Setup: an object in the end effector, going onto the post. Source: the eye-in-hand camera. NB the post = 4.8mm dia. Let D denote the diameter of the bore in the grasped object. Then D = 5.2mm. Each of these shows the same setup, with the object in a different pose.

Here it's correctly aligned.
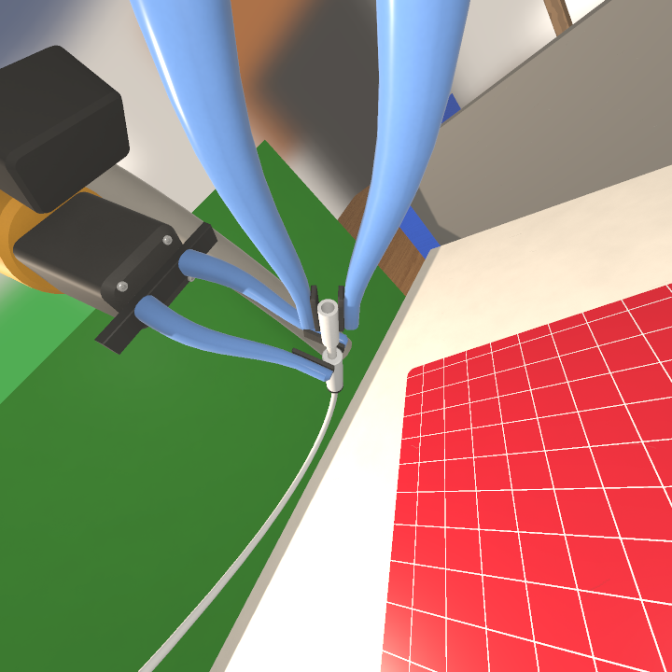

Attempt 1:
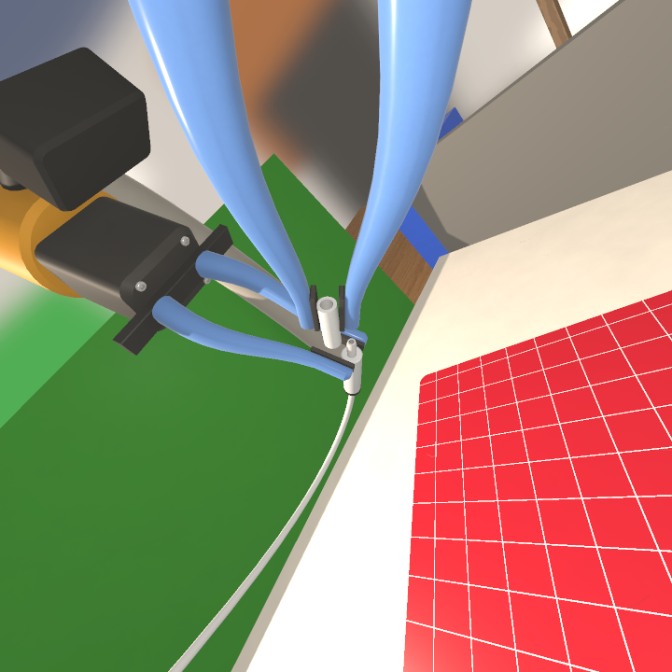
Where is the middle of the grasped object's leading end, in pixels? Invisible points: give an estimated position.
[332, 341]
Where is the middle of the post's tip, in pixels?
[351, 341]

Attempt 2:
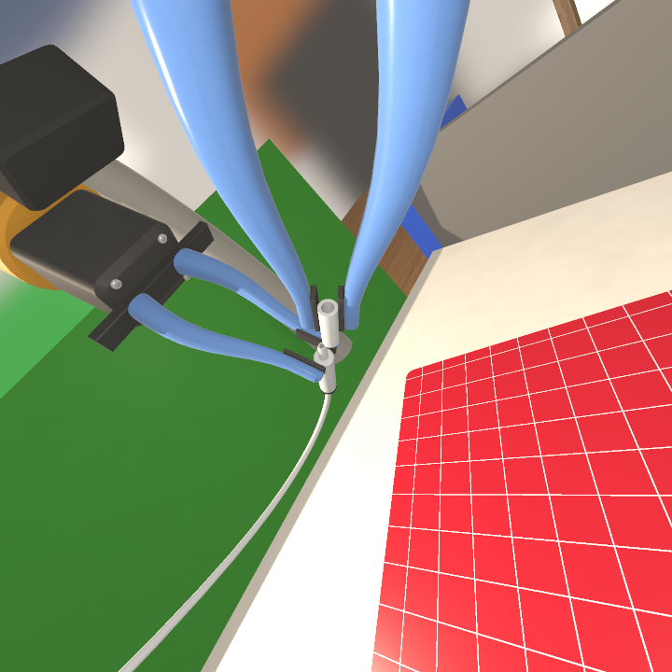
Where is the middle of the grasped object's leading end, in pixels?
[330, 340]
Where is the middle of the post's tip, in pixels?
[321, 345]

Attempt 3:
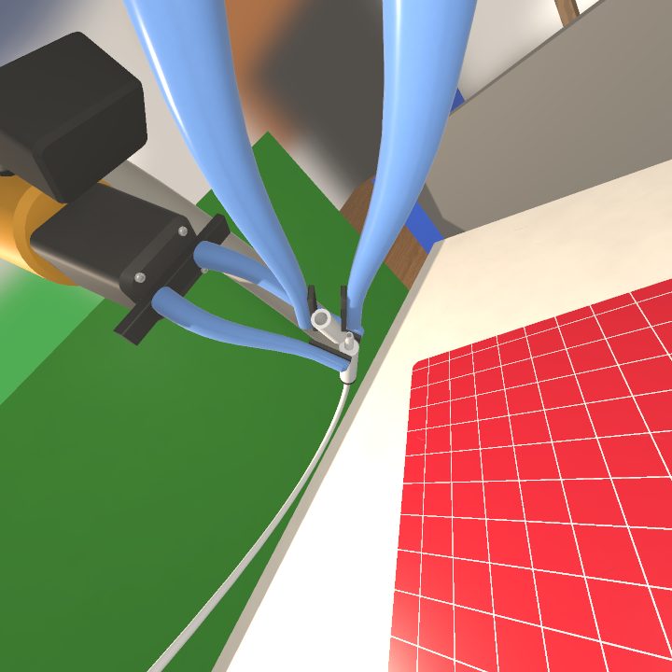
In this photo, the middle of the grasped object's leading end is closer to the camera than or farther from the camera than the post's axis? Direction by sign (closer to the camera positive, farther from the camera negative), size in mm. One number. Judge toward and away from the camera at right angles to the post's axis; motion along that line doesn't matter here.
1.7
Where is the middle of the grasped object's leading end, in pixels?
[338, 335]
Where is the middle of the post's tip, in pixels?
[349, 335]

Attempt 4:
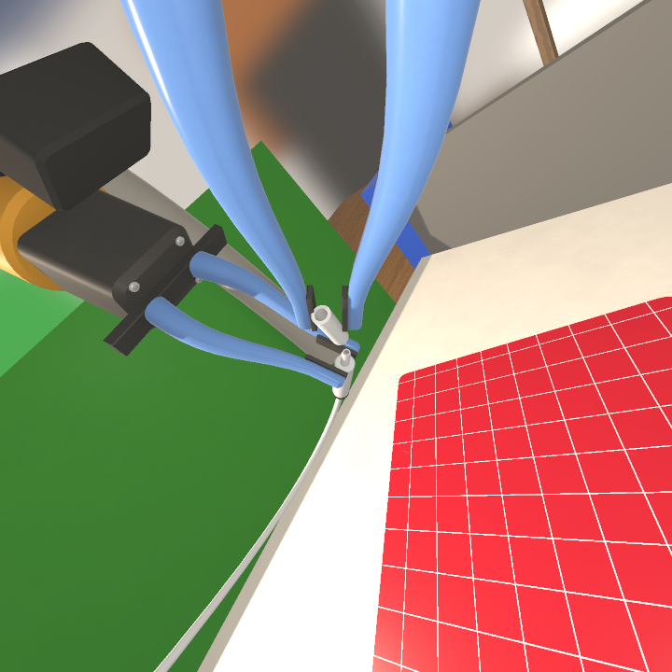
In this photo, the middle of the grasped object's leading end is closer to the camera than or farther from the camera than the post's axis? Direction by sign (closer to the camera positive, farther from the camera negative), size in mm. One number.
-3.3
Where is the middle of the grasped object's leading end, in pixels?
[340, 337]
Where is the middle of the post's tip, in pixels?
[346, 352]

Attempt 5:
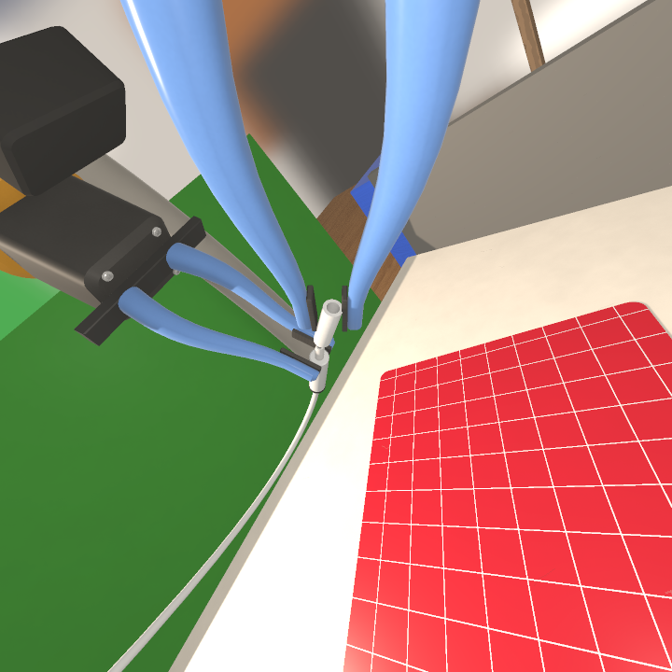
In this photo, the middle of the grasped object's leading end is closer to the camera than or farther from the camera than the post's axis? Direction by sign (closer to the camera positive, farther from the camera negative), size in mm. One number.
1.6
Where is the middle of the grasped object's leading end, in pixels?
[322, 340]
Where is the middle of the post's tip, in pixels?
[320, 346]

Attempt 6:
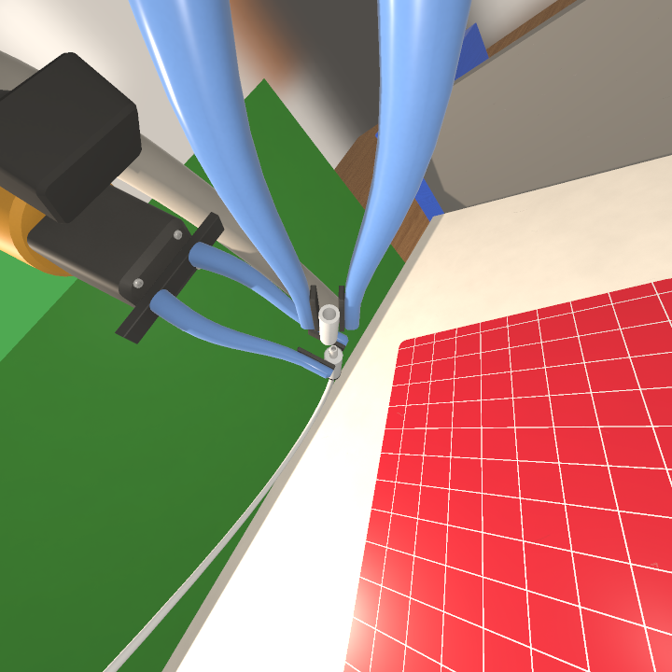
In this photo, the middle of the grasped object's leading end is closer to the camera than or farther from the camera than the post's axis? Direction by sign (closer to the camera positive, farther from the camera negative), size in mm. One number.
0.4
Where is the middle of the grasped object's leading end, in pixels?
[328, 337]
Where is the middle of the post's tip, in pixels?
[333, 348]

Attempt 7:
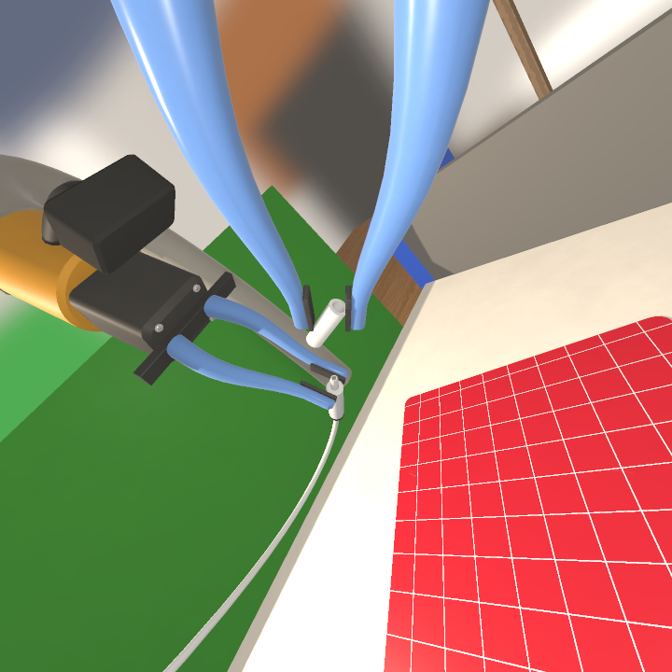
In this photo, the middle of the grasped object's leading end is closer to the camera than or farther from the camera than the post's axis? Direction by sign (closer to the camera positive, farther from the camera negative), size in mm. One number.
-1.9
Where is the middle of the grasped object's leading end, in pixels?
[314, 340]
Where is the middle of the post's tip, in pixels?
[334, 377]
